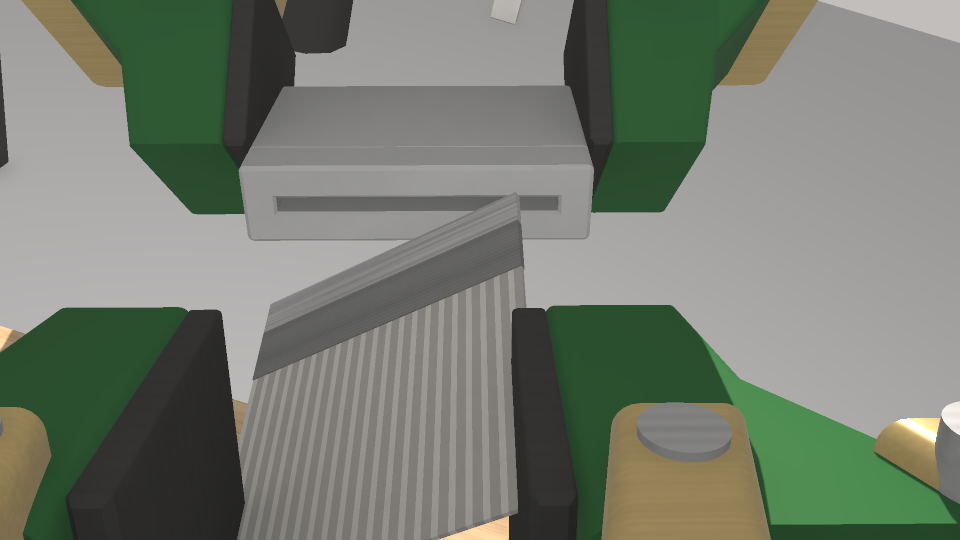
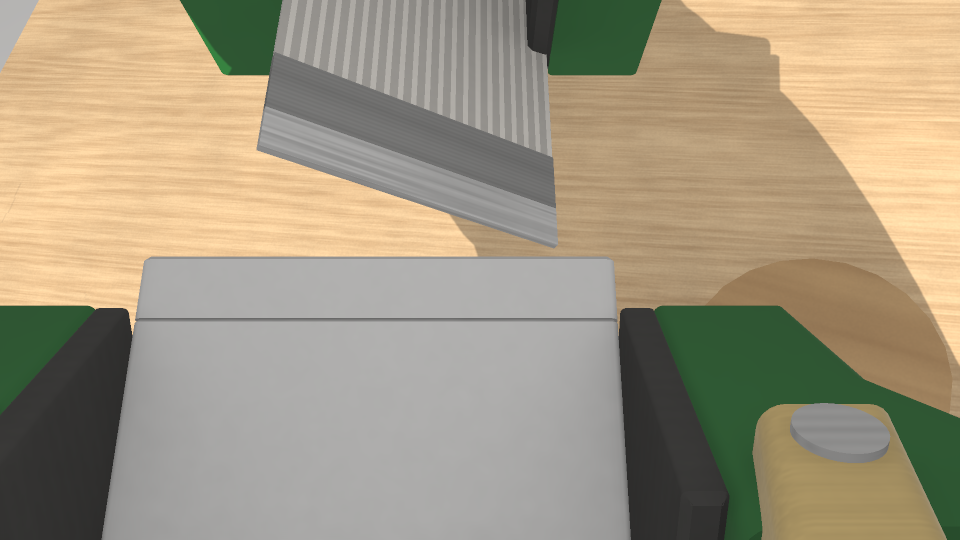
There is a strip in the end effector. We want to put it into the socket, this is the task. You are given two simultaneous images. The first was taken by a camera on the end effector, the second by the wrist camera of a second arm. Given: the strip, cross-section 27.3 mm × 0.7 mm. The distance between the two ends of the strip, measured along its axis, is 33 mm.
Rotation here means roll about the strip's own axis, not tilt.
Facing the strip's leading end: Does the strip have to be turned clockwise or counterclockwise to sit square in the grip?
Counterclockwise
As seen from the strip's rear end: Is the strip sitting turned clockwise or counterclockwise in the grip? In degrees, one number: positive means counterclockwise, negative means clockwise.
+29
